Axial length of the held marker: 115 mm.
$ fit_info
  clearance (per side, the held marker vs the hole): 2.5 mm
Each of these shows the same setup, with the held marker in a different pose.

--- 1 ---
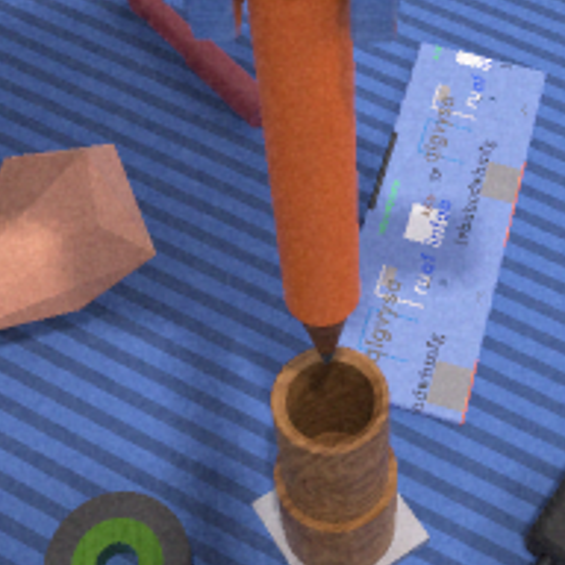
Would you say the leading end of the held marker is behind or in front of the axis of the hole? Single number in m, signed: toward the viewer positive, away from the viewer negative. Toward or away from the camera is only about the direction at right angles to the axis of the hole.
0.0000

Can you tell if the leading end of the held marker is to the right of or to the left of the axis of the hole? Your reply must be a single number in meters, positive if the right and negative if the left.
0.0000

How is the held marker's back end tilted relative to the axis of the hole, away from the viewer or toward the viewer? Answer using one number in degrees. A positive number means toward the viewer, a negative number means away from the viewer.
0
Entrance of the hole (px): (330, 397)

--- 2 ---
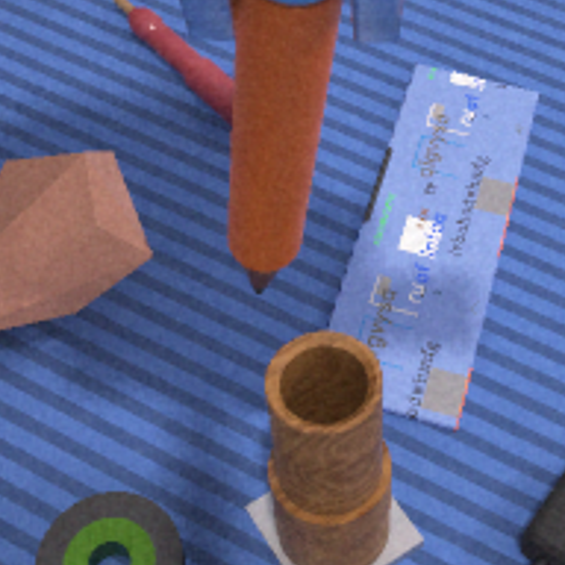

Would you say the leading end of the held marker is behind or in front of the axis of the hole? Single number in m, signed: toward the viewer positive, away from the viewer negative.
-0.0114

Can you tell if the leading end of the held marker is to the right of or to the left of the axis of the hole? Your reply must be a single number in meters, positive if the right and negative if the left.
-0.0113

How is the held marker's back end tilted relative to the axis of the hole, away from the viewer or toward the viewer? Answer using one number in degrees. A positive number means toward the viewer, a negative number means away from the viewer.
13
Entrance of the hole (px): (323, 380)

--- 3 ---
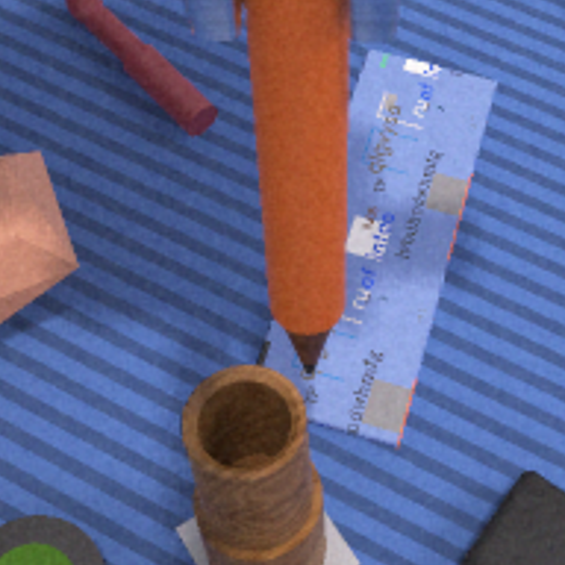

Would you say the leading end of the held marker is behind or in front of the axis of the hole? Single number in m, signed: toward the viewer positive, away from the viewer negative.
-0.0044

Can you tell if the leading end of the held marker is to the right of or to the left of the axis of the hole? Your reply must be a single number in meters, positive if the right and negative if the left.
0.0138

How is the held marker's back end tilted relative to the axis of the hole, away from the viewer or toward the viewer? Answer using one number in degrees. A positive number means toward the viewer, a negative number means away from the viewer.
-1
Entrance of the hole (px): (243, 419)

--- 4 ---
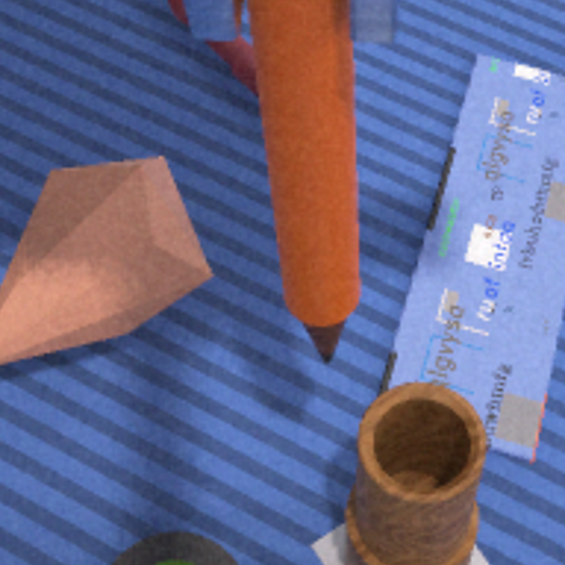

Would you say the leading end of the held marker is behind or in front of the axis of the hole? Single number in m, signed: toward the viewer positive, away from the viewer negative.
-0.0135

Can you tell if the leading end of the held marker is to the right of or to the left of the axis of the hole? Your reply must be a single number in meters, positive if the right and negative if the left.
-0.0188

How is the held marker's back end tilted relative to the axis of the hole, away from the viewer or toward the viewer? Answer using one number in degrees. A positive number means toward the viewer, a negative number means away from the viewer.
0
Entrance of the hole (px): (422, 439)

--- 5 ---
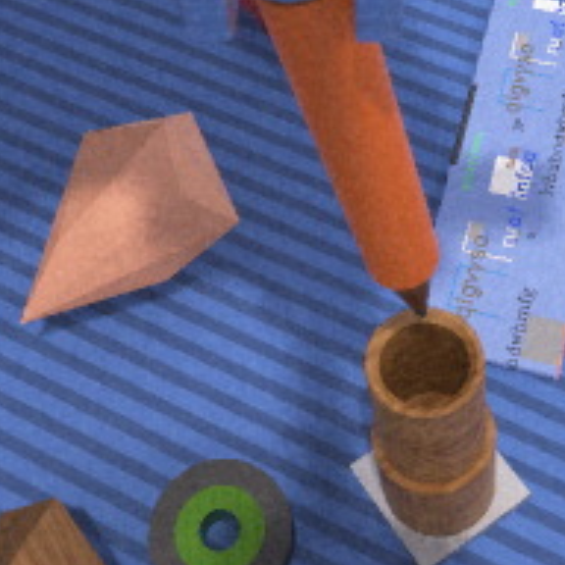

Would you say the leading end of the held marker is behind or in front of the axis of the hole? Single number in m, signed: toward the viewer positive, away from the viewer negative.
-0.0050

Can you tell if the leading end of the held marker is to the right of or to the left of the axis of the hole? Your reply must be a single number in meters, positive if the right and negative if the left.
0.0009

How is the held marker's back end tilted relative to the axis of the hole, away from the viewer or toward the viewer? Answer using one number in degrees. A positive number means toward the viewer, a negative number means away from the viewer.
2
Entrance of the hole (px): (423, 360)

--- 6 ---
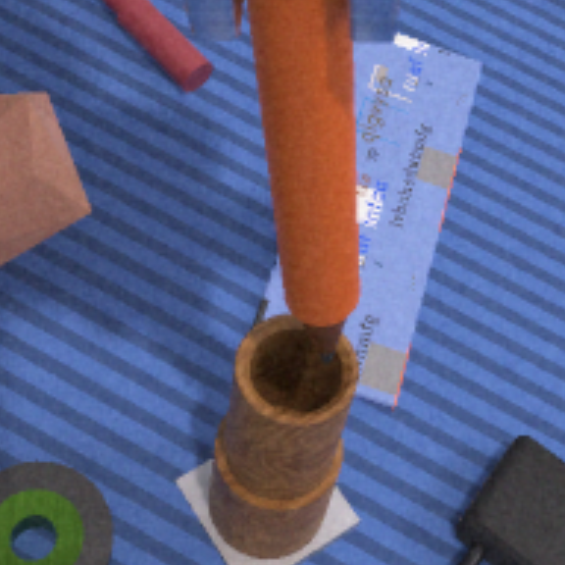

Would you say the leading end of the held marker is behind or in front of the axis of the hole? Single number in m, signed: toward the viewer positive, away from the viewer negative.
-0.0010

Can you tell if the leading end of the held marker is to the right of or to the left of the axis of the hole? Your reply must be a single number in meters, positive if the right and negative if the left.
0.0054

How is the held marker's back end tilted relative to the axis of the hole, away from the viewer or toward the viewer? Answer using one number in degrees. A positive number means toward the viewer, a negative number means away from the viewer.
2
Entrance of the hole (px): (297, 366)

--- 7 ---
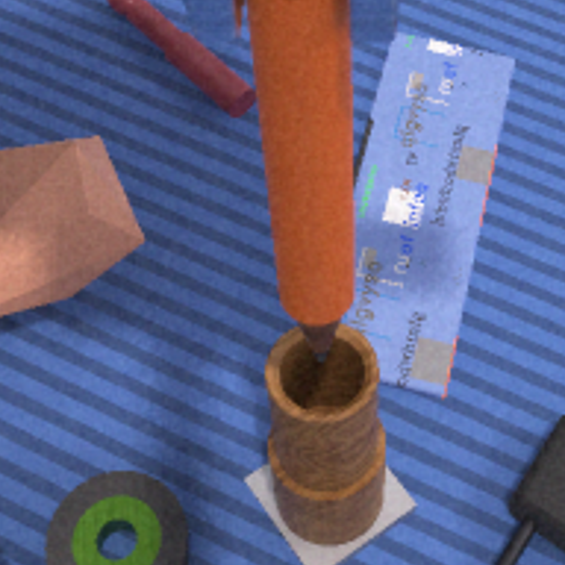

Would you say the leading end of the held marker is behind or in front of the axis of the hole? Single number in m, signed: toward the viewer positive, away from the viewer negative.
0.0093

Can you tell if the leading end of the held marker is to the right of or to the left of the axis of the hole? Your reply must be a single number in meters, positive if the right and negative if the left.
0.0000

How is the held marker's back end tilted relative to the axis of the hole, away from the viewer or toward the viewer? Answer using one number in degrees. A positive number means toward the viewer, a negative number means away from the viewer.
0
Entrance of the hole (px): (321, 369)

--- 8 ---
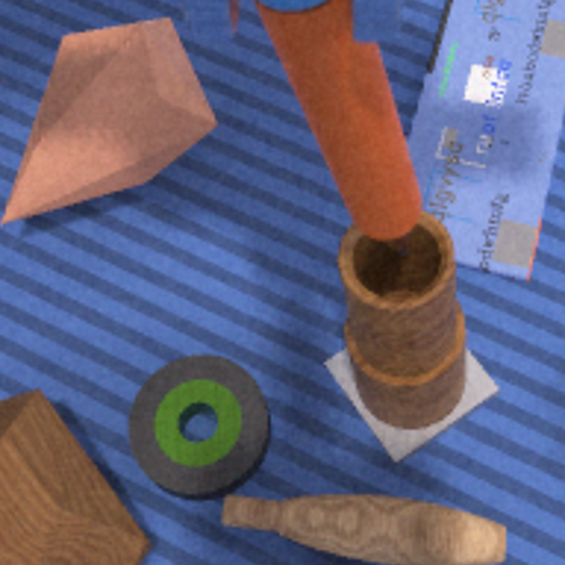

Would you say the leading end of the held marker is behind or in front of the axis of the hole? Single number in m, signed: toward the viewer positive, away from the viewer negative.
0.0018

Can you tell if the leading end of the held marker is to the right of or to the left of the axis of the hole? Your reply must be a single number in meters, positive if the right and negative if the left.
0.0015

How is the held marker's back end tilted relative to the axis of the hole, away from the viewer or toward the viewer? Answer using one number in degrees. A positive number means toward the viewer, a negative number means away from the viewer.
7
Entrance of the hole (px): (396, 255)
